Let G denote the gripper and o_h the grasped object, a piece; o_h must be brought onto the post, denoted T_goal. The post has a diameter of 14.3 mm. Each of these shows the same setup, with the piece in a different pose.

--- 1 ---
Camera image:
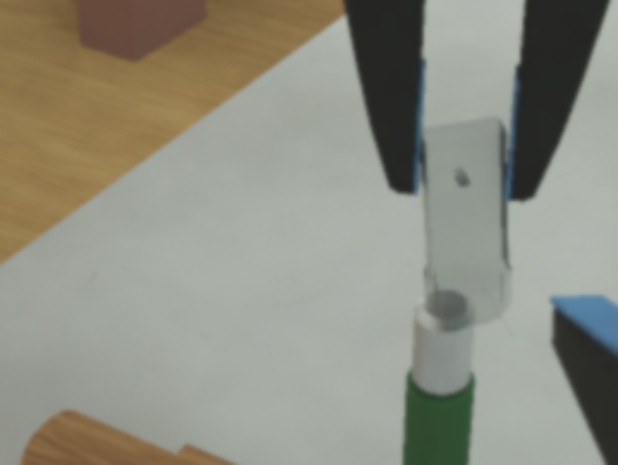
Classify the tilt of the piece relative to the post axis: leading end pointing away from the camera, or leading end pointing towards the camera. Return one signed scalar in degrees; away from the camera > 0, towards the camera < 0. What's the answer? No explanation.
-3
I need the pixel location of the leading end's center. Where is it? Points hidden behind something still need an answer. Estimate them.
x=468, y=299

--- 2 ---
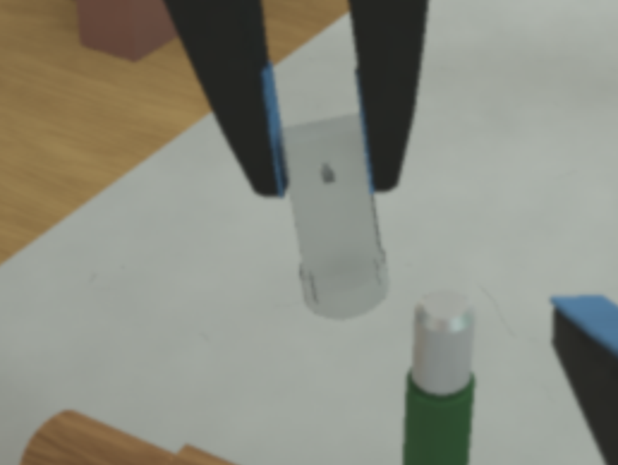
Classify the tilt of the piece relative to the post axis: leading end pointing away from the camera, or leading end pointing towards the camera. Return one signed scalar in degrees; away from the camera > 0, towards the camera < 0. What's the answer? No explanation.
+1
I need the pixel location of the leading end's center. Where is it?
x=346, y=290

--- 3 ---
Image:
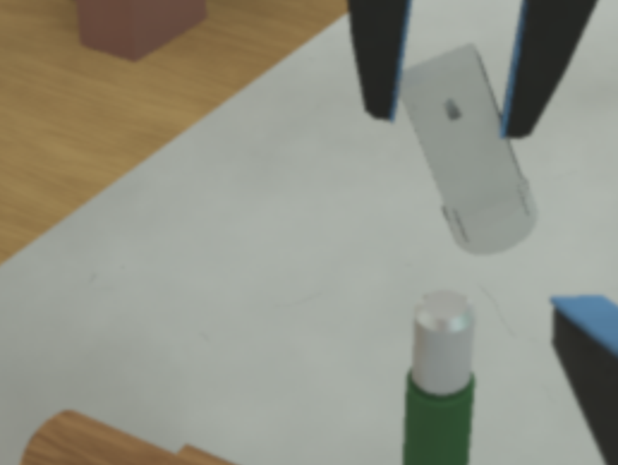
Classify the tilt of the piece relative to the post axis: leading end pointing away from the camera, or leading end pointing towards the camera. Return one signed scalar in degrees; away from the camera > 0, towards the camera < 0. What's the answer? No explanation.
+7
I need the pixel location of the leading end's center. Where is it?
x=495, y=223
